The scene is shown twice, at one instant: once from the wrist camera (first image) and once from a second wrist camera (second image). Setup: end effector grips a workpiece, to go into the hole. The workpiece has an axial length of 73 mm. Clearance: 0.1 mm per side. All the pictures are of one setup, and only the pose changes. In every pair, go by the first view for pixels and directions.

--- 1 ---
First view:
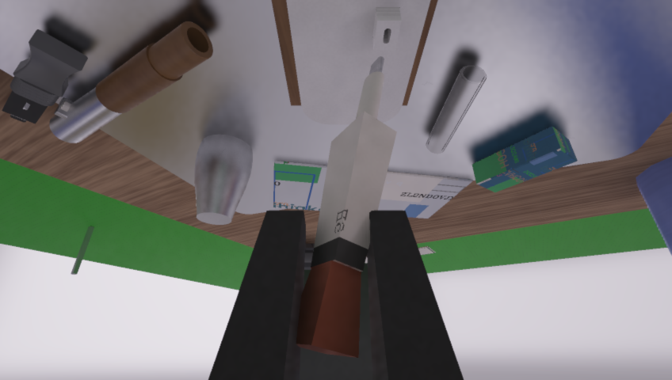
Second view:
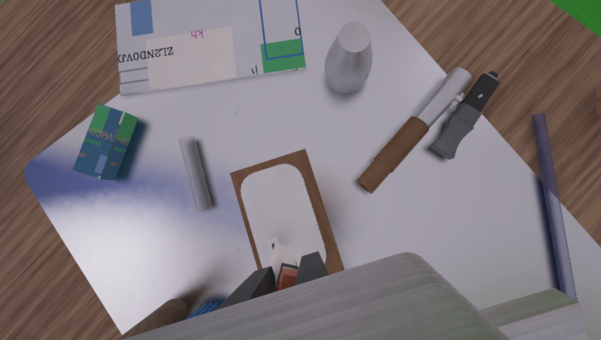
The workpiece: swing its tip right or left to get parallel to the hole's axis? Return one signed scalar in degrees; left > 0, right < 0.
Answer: 10
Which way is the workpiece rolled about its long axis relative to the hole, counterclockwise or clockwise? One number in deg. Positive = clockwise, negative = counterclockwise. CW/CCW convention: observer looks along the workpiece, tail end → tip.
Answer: 32
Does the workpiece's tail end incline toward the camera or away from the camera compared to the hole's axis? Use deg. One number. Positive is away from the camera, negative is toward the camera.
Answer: -6
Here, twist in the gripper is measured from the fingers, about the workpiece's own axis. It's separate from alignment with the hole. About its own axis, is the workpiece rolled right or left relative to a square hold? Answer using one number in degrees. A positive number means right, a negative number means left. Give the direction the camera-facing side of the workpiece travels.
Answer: 32
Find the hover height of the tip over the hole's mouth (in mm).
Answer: 11.0 mm

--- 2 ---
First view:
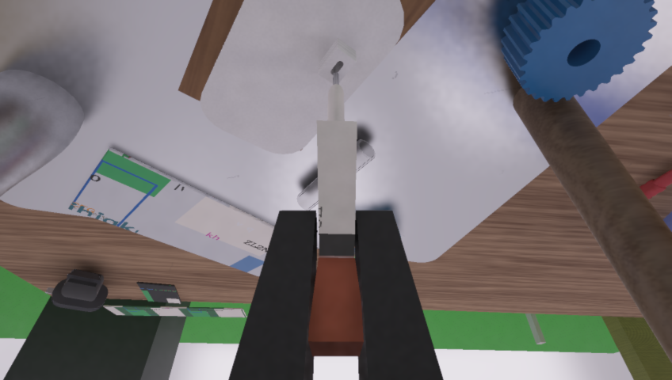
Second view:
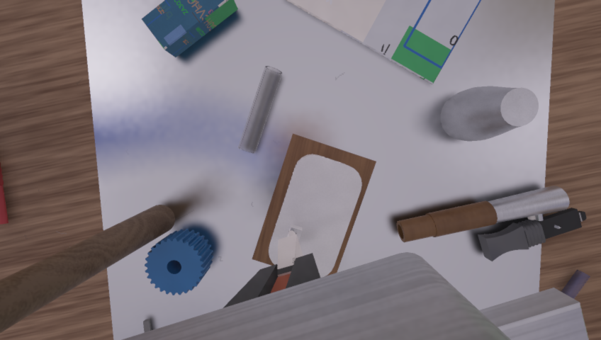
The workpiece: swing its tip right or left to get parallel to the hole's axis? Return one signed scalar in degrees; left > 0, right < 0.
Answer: 0
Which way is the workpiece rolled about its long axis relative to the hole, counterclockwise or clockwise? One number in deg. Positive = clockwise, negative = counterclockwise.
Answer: -34
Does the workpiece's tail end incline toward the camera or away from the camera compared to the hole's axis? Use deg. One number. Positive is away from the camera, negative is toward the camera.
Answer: 0
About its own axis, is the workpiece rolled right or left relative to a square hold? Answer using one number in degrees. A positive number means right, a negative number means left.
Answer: 2
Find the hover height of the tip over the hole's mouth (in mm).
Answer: 0.9 mm

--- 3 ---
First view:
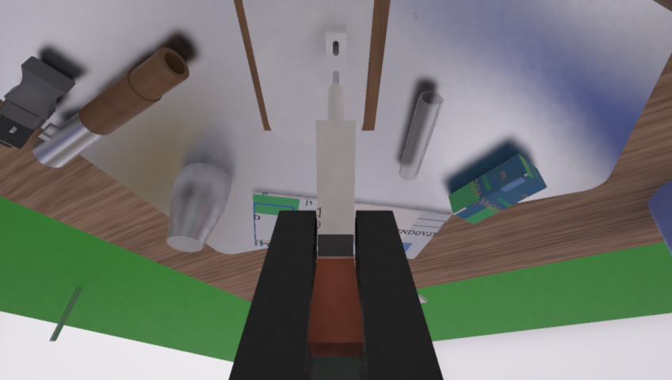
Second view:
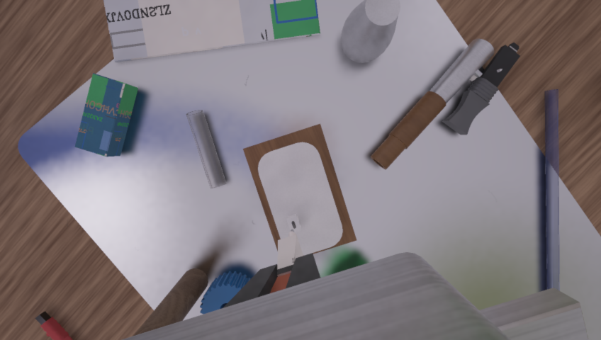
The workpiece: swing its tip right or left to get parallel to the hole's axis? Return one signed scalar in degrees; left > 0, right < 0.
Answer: 0
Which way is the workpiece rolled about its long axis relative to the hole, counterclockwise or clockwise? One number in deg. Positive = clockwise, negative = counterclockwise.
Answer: 0
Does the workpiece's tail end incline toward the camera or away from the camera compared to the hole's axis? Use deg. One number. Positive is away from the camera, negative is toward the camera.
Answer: 0
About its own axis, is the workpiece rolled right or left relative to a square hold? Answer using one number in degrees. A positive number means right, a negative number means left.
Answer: 0
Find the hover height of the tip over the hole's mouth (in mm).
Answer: 16.9 mm

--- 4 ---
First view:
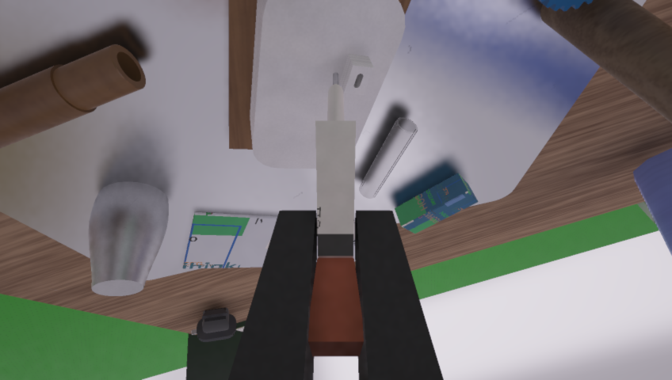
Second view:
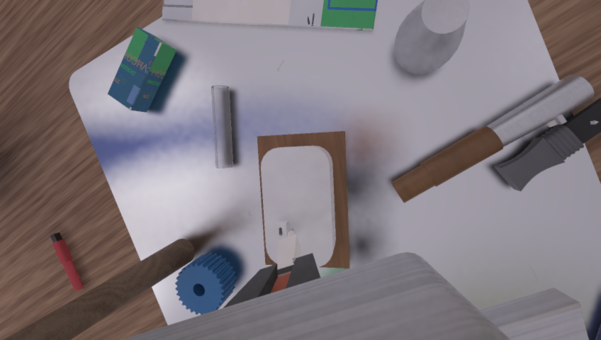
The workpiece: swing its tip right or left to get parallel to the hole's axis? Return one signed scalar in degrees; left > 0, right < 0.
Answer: 10
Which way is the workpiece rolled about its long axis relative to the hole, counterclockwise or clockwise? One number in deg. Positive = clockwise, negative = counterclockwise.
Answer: -15
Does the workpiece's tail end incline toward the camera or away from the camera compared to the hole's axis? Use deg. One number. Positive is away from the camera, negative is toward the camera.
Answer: -7
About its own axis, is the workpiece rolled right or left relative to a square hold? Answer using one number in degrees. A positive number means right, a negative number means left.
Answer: 0
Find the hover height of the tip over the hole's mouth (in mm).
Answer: 0.4 mm

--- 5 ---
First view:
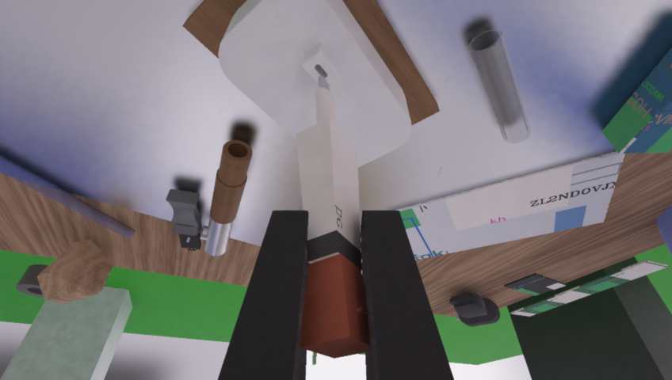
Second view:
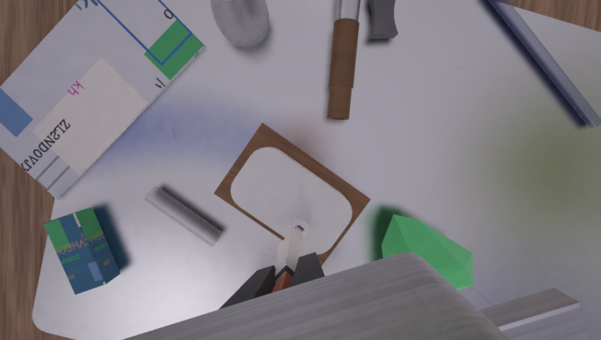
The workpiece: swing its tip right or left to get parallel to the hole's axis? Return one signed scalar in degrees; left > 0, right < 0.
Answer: -3
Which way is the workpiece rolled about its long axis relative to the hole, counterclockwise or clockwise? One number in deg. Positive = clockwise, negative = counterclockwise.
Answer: 7
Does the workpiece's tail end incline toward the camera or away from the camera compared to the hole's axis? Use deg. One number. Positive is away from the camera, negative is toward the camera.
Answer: -1
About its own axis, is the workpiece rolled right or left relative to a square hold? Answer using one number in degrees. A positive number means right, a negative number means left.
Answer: -30
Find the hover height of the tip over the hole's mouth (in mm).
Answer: 4.0 mm
